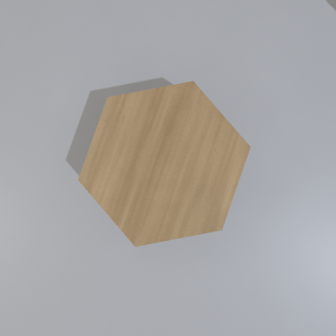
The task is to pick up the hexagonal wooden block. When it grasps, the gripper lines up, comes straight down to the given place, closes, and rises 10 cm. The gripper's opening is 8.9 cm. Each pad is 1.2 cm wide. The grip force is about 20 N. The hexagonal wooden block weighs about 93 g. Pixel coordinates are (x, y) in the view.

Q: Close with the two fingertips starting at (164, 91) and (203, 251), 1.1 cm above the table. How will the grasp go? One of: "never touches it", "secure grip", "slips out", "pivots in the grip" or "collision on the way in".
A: secure grip
